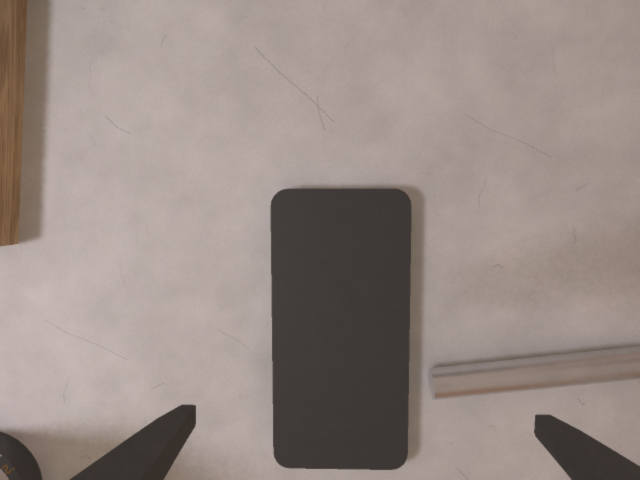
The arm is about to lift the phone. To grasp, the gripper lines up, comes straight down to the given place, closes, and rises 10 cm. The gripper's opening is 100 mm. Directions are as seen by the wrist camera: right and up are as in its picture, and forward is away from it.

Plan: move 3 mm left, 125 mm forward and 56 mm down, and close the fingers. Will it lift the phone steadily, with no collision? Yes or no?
Yes
